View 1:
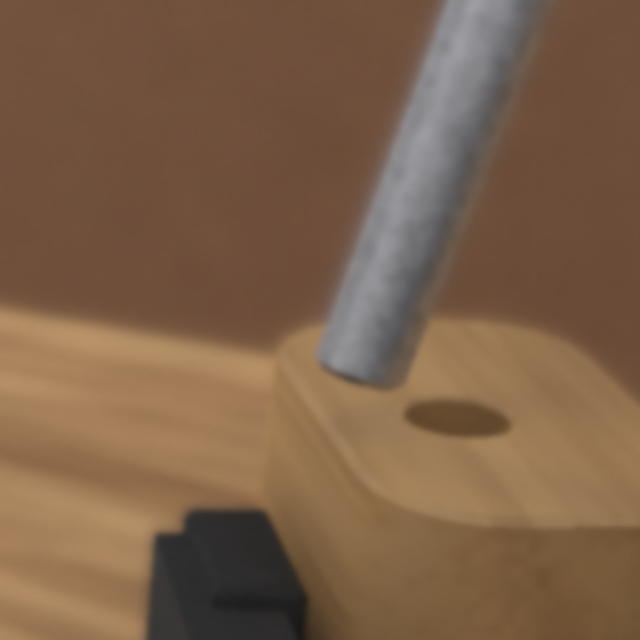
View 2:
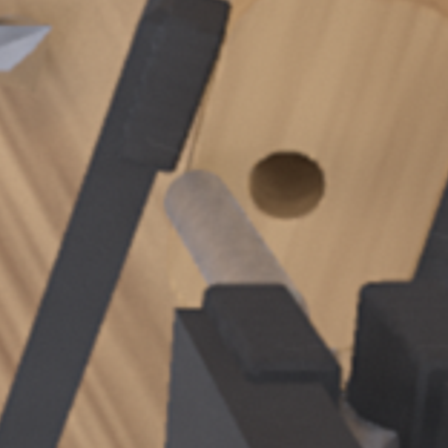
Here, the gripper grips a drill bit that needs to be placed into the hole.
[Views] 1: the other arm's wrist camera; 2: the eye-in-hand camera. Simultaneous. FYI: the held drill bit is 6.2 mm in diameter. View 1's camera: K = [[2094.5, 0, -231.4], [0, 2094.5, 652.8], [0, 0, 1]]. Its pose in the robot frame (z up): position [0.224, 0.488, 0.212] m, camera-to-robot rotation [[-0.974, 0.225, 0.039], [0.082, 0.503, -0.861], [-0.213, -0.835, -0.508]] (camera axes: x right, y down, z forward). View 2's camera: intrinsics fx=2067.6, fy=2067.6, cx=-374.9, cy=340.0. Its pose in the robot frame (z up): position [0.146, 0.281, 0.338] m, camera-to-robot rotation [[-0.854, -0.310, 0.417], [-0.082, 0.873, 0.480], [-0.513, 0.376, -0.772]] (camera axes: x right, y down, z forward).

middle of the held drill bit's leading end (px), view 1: (356, 377)
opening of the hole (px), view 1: (457, 416)
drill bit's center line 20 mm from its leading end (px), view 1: (468, 81)
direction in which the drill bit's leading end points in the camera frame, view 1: [-0.25, 0.89, 0.38]
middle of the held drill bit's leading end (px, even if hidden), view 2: (194, 198)
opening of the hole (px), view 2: (286, 186)
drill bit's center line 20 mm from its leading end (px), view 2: (240, 270)
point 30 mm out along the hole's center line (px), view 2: (272, 306)
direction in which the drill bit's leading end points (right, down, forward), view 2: [0.05, -0.38, 0.92]
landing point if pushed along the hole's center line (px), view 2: (197, 184)
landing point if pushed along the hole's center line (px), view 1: (349, 429)
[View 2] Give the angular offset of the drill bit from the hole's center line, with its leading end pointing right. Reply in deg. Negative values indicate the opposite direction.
-15
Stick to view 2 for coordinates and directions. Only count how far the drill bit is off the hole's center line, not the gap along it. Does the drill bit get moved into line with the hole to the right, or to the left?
right
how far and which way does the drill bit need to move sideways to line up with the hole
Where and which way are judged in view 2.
8.3 mm right
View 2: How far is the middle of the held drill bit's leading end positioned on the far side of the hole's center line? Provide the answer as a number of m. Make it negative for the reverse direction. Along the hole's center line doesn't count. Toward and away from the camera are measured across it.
+0.0012
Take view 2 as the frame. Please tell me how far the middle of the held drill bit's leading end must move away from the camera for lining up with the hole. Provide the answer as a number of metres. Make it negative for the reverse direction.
-0.0012
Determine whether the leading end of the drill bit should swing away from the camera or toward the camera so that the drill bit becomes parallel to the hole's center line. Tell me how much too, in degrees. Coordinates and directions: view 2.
toward, 3 deg
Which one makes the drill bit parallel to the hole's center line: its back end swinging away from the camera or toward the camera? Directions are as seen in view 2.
away
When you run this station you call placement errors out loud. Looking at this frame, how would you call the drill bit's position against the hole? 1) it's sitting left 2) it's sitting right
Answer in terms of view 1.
1
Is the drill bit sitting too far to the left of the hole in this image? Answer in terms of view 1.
Yes
